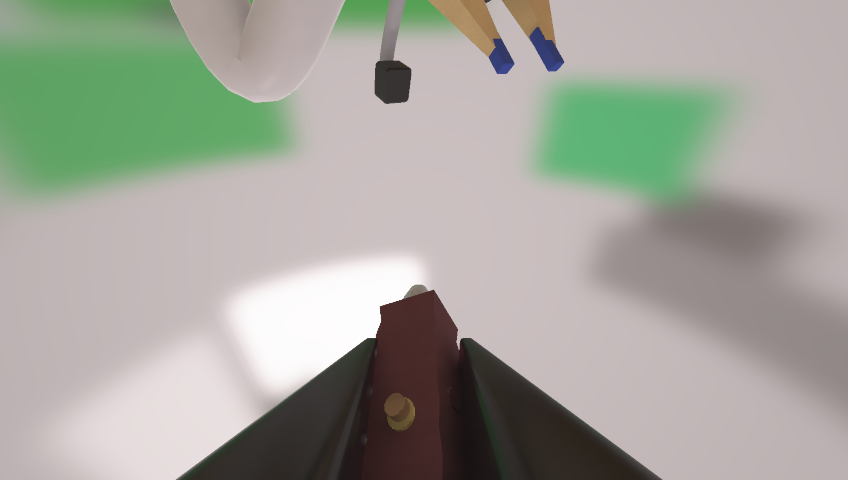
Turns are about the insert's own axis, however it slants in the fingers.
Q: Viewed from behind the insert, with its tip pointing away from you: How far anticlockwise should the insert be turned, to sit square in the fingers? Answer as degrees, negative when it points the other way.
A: -24

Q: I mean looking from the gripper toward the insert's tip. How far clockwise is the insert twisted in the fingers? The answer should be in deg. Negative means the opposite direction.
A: -24
